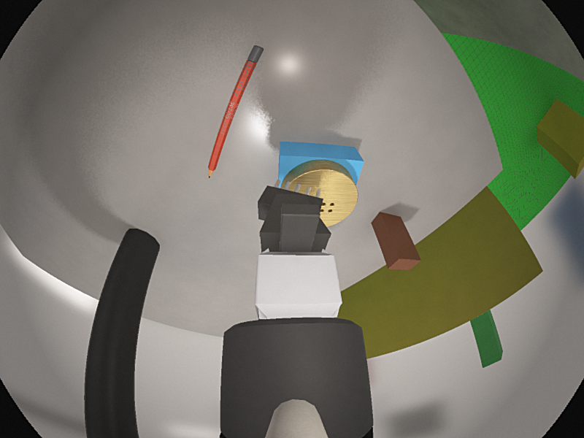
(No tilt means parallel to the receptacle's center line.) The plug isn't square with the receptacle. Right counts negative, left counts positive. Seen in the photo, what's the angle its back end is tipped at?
18°
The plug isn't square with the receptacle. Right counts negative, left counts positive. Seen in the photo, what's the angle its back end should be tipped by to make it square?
-18°
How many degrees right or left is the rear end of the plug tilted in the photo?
18° left.
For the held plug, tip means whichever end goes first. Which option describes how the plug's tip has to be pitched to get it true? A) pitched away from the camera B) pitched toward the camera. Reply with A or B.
B
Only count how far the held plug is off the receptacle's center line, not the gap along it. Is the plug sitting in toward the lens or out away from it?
in
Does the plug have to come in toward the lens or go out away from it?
out
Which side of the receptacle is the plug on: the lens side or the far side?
the lens side
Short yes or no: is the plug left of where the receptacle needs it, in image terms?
Yes
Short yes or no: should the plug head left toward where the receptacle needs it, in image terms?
No
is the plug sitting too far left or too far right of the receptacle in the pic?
too far left
